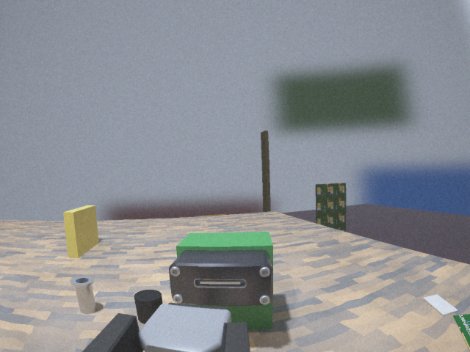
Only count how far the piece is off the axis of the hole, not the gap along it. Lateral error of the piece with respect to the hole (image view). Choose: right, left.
Left
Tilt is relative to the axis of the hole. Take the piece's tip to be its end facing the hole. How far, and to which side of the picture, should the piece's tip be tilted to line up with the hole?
3° to the left
